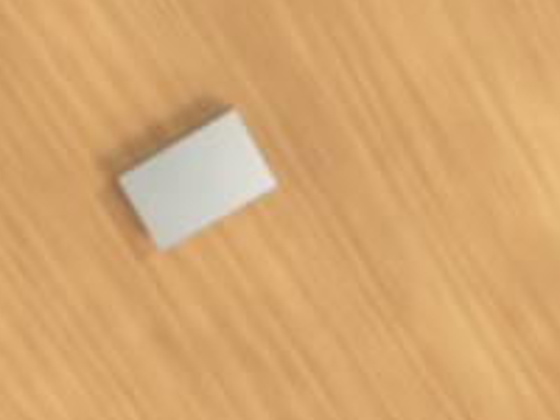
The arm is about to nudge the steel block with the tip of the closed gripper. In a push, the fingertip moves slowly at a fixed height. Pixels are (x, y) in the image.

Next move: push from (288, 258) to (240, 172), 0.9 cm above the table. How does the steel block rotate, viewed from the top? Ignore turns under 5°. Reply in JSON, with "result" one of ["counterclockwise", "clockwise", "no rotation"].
{"result": "counterclockwise"}

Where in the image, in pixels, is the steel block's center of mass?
(195, 177)

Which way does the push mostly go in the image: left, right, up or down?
up
